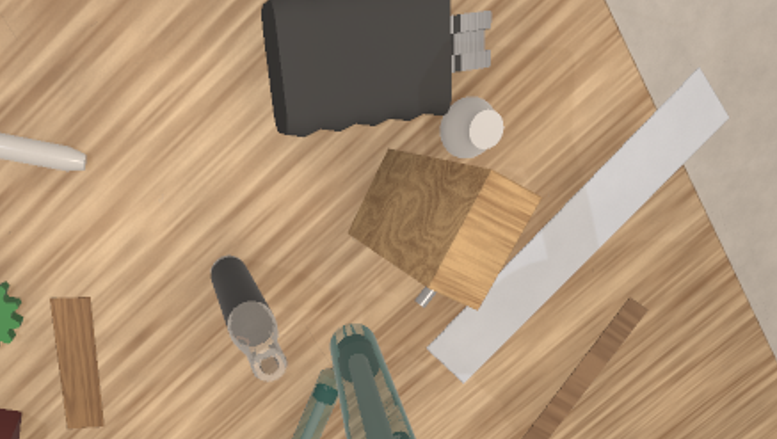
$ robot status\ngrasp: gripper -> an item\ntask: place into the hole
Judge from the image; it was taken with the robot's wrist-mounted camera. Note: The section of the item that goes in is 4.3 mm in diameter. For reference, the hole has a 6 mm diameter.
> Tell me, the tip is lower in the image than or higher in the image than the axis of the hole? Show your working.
Tip at (348, 329), hole at (269, 365)
Gap along the axis ≈ 0.5 mm
Pushed straight in, it lands at (347, 328)
Its miss has a component of 31.6 px toward the top of the picture
Scale that way ≈ 3.07 px/mm
Offset = 31.6 / 3.07 = 10.3 mm
Answer: higher

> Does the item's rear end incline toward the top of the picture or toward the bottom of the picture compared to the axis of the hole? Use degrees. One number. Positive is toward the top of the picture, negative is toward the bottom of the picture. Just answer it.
+1

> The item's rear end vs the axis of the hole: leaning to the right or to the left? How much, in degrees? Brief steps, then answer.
Tip at (348, 329)
50 mm back along its center line: (367, 395)
If it were straight, that would be at (407, 397)
The difference has a component of 39.1 px to the left
At about 4.11 px/mm, that's 39.1 / 4.11 = 9.5 mm
Its rear end leans asin(9.5 / 50) = 11° that way, so its tip points to the right
Answer: left, 11°

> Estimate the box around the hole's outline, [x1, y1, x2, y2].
[260, 356, 279, 374]

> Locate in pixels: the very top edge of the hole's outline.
(269, 356)

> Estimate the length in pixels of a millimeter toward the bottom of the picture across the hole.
3.0

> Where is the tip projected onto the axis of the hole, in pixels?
(269, 366)
